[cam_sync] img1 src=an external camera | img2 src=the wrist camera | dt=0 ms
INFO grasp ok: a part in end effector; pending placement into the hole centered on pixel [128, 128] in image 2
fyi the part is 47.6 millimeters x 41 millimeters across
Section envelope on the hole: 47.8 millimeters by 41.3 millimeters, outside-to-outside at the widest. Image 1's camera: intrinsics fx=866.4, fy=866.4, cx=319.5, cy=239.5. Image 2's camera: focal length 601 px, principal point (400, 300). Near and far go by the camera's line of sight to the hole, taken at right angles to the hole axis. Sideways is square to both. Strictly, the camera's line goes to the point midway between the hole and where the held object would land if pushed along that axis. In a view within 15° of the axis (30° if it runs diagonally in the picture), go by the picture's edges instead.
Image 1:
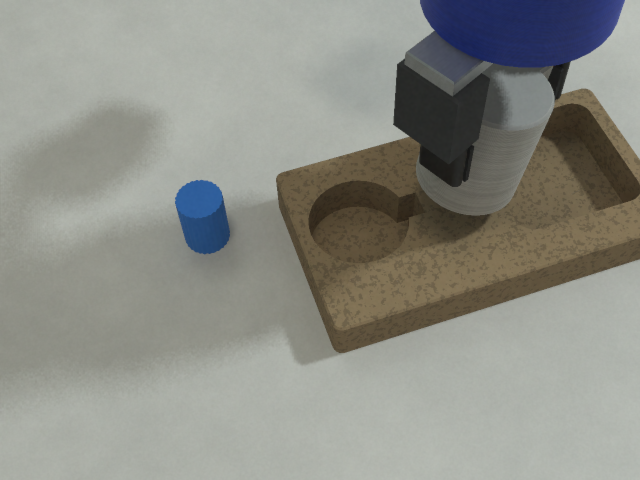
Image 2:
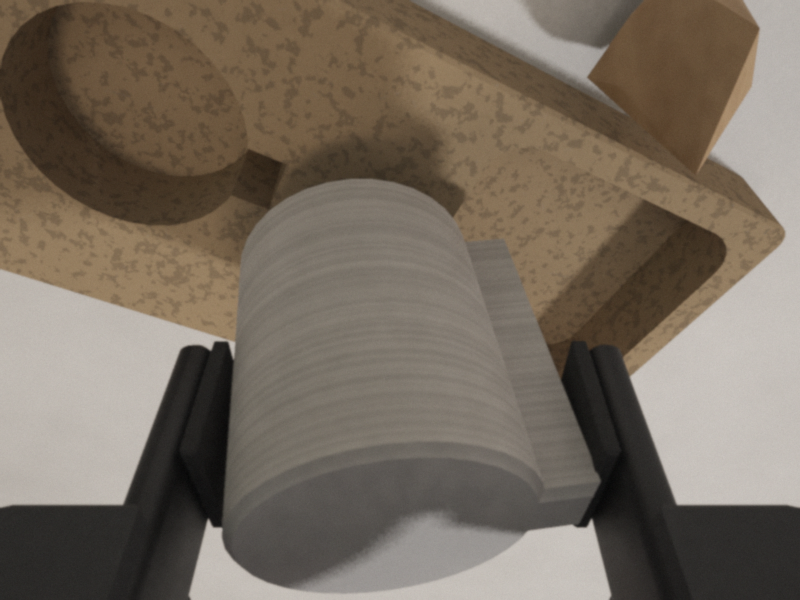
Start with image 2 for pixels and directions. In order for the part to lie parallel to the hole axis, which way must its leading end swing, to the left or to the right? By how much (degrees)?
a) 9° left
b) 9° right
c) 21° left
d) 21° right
b
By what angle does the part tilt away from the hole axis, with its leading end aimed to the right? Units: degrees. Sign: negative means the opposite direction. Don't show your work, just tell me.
-9
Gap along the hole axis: 12.1 mm
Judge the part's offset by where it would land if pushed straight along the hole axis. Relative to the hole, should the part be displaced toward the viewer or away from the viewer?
Toward the viewer
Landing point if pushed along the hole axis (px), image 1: (461, 195)
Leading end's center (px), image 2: (355, 269)
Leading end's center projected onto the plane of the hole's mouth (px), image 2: (358, 230)
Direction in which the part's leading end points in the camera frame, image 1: [-0.12, 0.59, 0.80]
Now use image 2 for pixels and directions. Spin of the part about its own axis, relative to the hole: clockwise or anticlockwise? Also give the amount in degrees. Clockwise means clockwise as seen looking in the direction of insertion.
26° anticlockwise
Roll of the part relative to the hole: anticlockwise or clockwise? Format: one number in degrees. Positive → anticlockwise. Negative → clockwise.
+26
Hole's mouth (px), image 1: (358, 220)
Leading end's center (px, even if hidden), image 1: (465, 177)
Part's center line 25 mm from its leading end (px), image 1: (481, 134)
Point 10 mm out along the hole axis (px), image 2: (107, 156)
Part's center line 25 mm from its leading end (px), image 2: (369, 377)
